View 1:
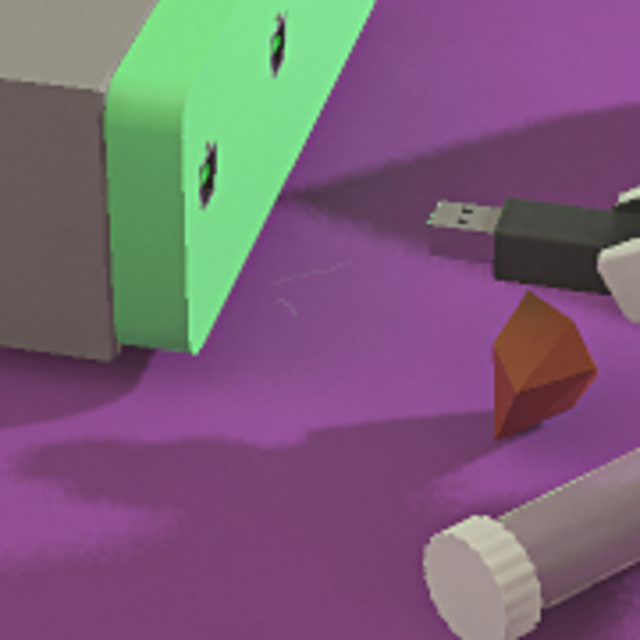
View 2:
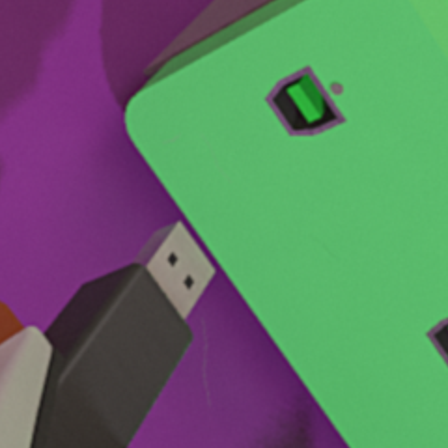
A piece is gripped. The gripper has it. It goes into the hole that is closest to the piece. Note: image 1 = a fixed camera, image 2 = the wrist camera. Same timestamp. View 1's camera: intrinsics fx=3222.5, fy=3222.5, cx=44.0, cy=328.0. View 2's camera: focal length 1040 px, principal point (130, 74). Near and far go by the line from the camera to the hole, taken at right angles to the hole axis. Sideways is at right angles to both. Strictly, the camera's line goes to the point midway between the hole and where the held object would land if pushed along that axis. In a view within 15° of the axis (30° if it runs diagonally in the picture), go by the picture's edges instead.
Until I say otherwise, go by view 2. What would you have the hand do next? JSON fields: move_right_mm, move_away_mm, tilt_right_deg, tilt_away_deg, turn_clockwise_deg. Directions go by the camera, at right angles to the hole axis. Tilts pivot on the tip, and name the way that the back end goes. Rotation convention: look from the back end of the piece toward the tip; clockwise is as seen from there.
{"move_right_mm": 2.8, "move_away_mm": -3.0, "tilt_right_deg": 0, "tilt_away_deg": 0, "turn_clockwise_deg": 0}
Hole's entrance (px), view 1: (207, 178)
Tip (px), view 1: (432, 229)
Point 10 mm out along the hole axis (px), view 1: (261, 185)
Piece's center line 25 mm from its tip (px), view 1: (573, 248)
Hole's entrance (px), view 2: (302, 105)
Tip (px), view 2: (177, 253)
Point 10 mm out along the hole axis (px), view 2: (282, 135)
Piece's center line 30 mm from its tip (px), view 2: (65, 412)
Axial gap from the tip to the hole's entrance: 41 mm
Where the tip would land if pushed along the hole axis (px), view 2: (278, 108)
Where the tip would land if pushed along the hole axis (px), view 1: (206, 200)
